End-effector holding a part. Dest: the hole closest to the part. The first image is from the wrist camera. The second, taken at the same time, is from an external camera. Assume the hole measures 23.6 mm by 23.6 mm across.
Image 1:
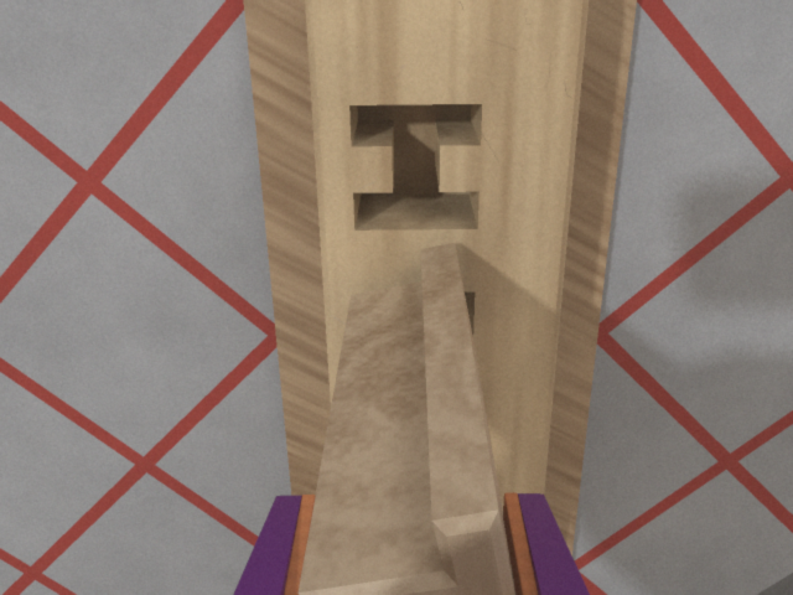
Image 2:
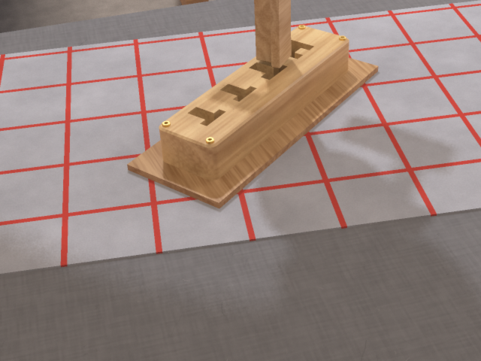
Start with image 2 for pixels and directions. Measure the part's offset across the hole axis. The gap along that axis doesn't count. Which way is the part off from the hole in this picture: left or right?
right

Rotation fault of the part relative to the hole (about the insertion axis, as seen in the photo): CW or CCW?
CCW

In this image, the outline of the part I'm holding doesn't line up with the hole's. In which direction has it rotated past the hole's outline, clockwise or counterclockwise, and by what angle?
Counterclockwise, 11°.

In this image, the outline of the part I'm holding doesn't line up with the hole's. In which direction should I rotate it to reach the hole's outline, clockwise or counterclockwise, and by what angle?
Clockwise, 11°.

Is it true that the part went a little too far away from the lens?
Yes

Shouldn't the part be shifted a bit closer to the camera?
Yes

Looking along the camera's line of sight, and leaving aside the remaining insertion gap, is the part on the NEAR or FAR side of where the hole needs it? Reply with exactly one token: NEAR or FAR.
FAR
